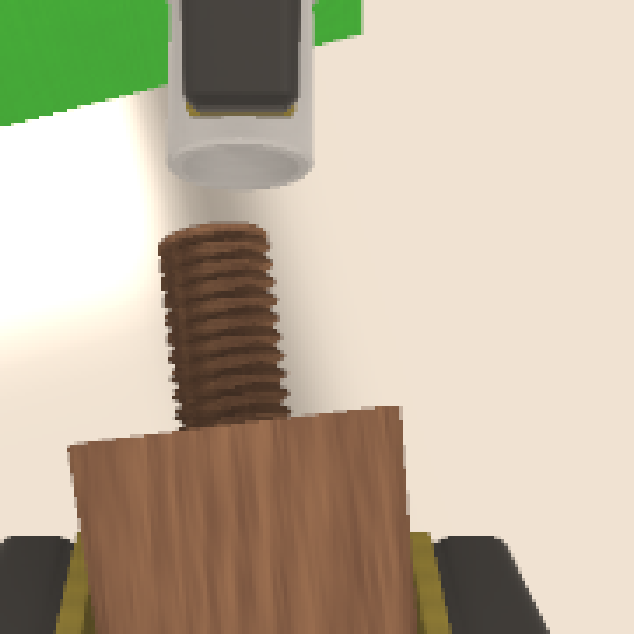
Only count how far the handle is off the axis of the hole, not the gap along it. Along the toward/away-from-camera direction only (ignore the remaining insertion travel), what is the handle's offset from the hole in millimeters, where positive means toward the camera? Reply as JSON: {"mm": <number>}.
{"mm": 10.0}
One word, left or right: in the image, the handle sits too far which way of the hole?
left
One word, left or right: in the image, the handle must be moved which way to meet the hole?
right
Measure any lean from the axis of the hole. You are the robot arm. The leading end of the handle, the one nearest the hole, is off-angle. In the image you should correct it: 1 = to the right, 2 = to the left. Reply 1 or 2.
1
